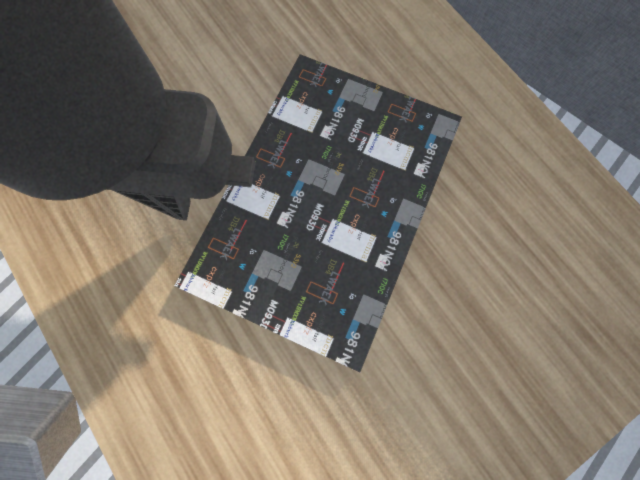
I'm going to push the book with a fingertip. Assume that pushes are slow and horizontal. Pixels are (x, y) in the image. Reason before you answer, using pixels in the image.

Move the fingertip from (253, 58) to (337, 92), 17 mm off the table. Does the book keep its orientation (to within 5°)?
Center of mass: (326, 201)
Looking along the push, its line passes 89 mm left of the center of mass.
Pushing on the left turns it clockwise.
Answer: No
